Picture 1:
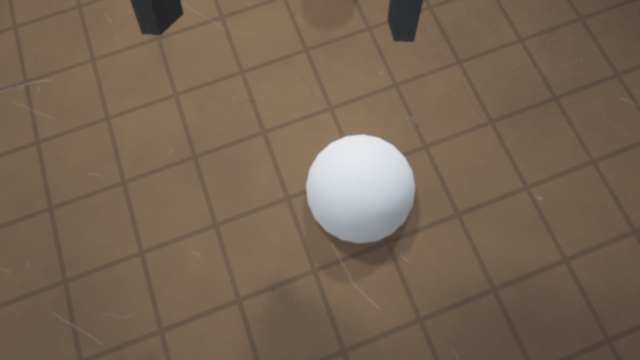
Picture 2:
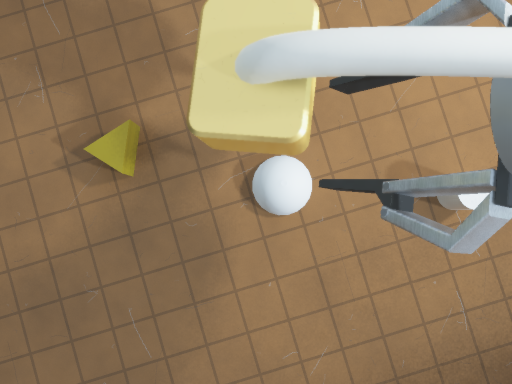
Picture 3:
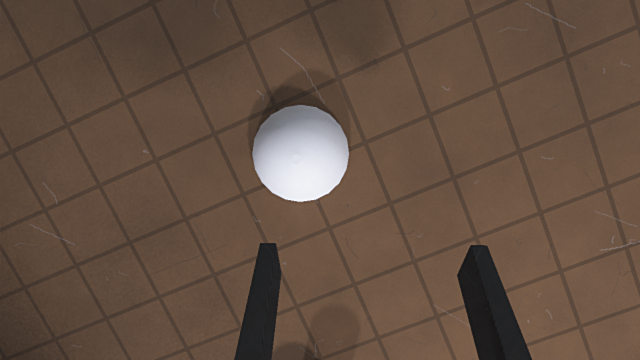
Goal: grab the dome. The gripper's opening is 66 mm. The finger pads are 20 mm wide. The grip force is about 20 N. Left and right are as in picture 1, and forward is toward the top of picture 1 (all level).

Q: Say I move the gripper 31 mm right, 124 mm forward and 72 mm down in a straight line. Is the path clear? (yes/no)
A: yes
